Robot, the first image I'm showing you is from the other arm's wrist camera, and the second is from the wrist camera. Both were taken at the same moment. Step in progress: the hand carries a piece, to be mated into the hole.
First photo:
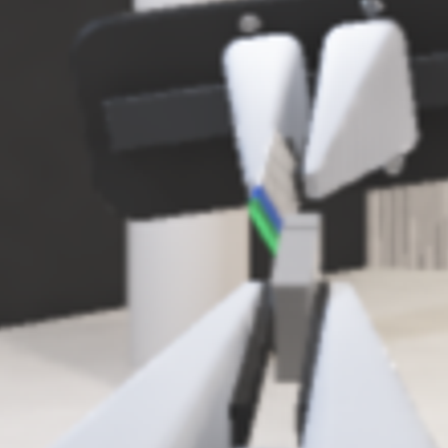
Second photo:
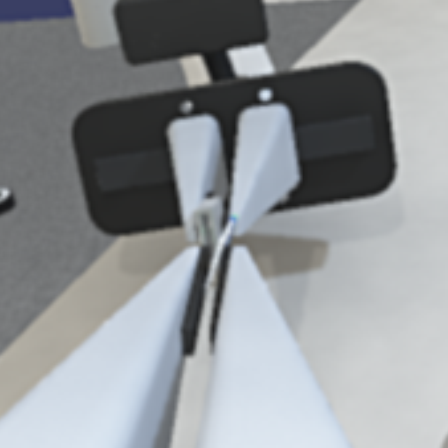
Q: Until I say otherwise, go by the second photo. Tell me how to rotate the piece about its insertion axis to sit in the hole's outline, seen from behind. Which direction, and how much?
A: Counterclockwise, 27 degrees

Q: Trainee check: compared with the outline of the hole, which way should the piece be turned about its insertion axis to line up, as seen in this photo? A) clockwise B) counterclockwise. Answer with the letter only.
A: B

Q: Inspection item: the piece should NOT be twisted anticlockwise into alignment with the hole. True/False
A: False

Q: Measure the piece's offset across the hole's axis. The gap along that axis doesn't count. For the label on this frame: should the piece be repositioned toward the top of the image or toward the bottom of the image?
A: Bottom

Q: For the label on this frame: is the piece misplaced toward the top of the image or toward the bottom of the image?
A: Top

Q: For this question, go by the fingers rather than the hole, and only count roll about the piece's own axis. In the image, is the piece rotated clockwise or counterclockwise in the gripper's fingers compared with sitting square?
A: clockwise

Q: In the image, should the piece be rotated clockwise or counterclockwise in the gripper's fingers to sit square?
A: counterclockwise

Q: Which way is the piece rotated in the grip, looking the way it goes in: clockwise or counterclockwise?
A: clockwise

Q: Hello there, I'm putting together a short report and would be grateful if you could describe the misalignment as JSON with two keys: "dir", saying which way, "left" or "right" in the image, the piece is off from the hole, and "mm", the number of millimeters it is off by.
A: {"dir": "right", "mm": 5.7}

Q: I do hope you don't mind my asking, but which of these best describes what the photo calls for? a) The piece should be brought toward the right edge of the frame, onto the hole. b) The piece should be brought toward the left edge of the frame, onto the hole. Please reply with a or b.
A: b

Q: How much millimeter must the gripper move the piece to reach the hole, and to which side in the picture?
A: 5.7 mm to the left
